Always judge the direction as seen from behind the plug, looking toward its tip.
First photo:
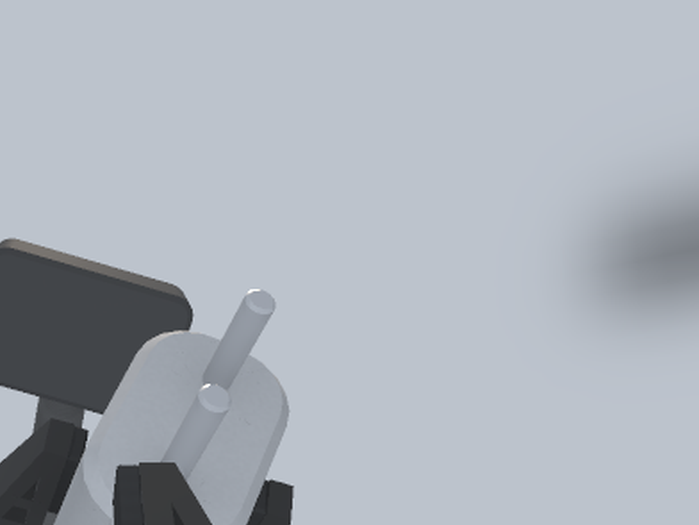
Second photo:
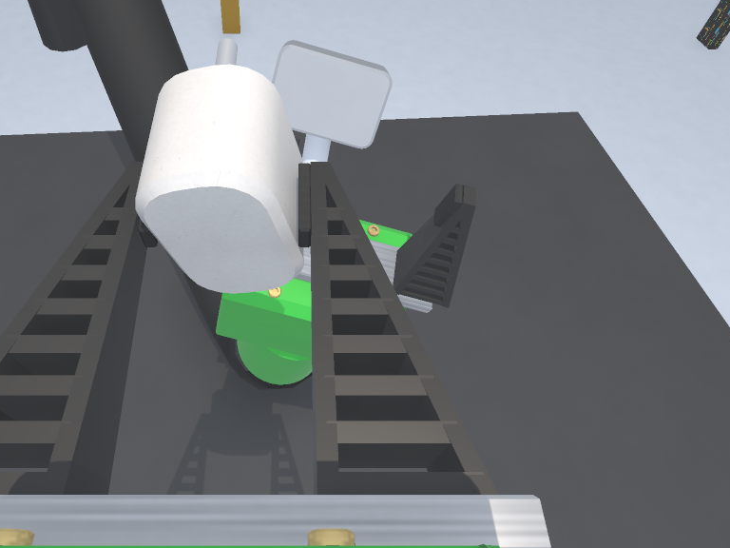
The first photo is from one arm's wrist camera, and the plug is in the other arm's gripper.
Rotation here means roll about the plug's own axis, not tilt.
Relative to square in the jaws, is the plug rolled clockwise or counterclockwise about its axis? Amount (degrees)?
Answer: 13.3° counterclockwise
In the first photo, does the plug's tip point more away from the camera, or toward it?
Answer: toward
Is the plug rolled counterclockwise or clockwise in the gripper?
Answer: counterclockwise
